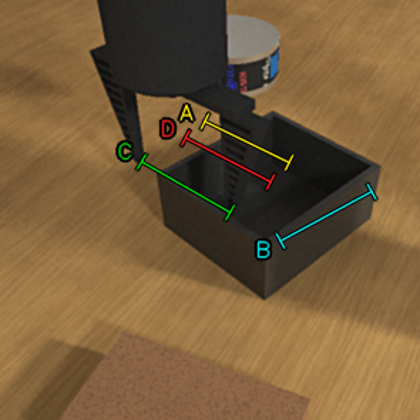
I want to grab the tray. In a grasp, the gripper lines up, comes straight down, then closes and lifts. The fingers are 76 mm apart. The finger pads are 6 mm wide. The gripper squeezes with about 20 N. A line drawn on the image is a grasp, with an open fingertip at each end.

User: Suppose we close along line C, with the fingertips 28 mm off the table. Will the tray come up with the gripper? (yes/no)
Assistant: yes
